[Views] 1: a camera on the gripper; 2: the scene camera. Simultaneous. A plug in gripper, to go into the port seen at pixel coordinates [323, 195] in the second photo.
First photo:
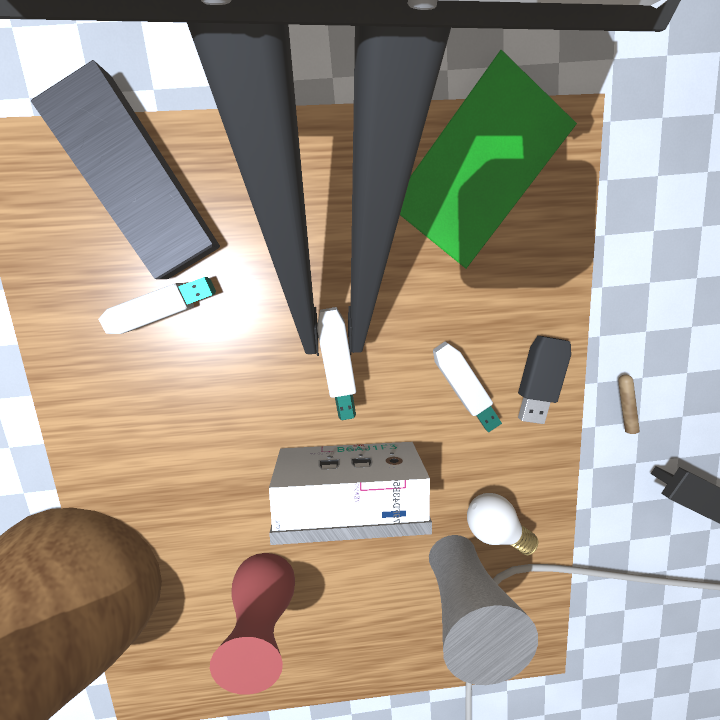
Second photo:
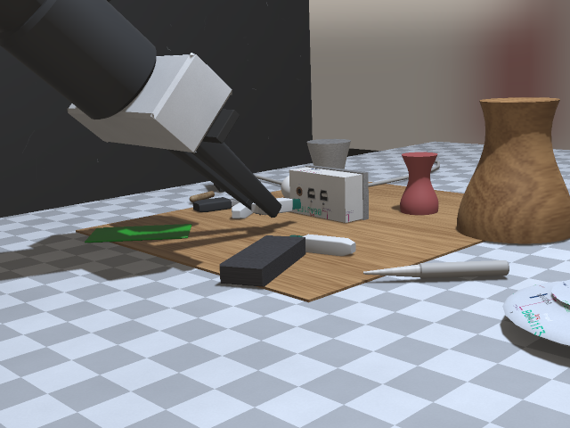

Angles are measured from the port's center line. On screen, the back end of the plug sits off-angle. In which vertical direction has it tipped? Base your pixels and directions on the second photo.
Up
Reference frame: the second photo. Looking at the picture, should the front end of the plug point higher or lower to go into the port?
higher
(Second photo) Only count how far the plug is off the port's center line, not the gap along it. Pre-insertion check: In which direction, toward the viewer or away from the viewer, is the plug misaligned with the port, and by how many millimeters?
Away from the viewer, 10 mm
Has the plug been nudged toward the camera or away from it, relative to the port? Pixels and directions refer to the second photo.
Away from it
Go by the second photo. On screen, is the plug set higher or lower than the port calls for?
lower
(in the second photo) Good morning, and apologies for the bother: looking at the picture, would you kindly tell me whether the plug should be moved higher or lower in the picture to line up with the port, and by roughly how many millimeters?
Higher, by 2 mm
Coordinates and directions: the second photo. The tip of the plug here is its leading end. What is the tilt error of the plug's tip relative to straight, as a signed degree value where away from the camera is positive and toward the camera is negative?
+9°
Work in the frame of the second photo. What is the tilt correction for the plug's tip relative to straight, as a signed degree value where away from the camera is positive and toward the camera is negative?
-9°
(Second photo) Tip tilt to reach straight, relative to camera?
9° toward the camera.
